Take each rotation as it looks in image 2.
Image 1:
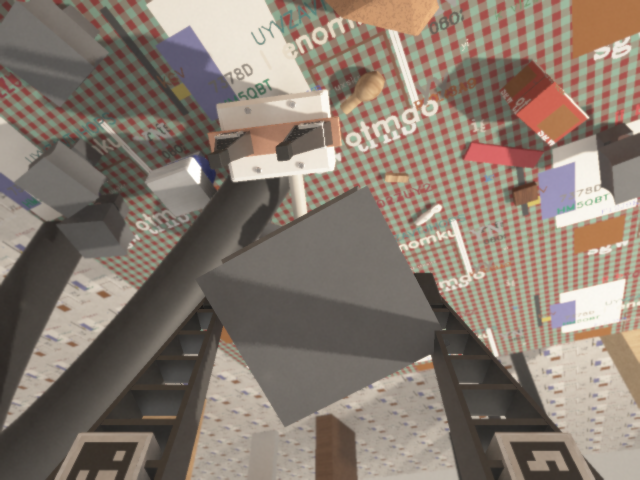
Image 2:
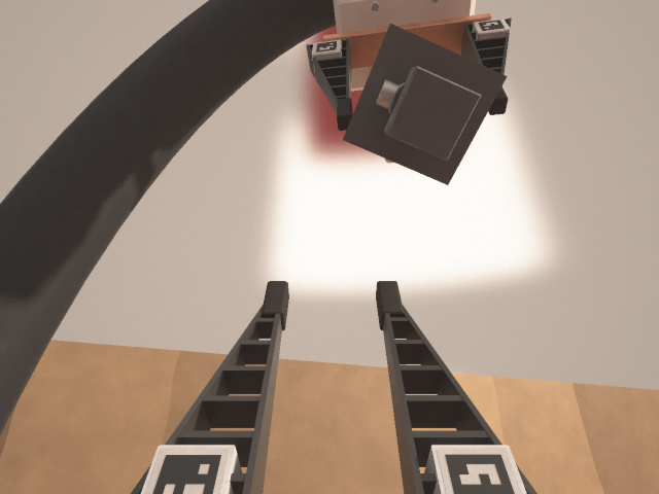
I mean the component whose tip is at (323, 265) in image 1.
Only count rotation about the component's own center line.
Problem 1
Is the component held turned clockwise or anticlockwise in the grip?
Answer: clockwise
